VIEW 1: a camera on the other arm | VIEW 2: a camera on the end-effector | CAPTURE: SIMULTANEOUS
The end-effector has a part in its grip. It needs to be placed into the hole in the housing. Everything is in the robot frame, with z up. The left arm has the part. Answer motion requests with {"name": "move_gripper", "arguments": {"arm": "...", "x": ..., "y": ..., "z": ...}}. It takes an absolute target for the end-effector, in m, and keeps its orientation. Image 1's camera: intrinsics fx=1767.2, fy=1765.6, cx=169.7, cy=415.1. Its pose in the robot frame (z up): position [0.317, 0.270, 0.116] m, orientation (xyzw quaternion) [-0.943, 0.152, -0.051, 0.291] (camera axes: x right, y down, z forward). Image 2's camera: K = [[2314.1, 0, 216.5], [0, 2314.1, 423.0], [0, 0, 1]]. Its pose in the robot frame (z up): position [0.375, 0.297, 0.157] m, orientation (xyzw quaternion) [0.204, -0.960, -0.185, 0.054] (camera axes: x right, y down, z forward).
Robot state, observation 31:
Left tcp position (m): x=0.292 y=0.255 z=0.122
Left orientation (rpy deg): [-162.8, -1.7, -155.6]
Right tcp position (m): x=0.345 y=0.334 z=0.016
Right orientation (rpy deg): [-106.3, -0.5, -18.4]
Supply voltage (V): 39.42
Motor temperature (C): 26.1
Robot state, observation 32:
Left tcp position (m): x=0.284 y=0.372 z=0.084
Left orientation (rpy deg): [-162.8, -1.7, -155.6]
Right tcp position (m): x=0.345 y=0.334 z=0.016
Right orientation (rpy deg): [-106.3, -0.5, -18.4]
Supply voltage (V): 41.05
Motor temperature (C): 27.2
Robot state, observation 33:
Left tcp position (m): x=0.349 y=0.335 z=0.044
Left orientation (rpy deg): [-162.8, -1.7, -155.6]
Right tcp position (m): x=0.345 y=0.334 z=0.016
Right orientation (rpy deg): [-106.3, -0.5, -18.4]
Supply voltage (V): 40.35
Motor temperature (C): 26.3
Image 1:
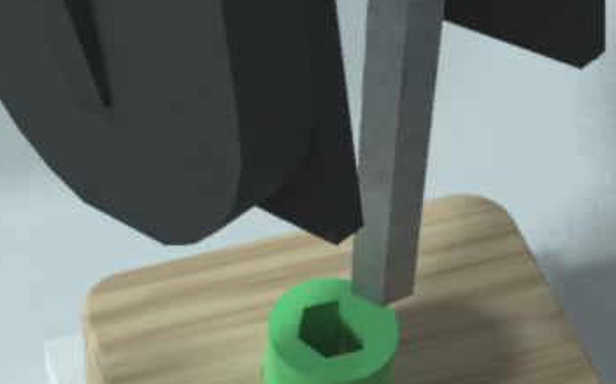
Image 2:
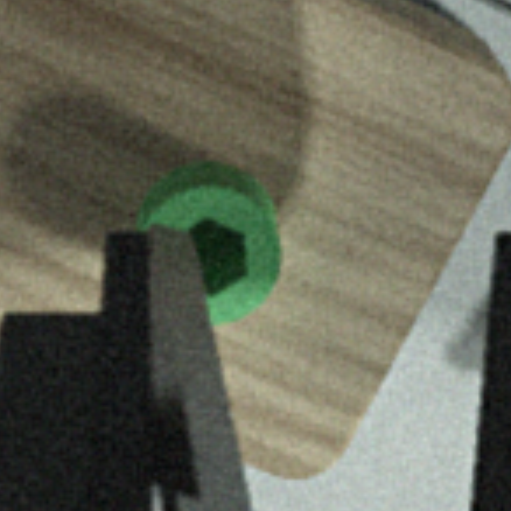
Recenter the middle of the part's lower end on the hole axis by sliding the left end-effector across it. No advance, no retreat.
{"name": "move_gripper", "arguments": {"arm": "left", "x": 0.346, "y": 0.335, "z": 0.044}}
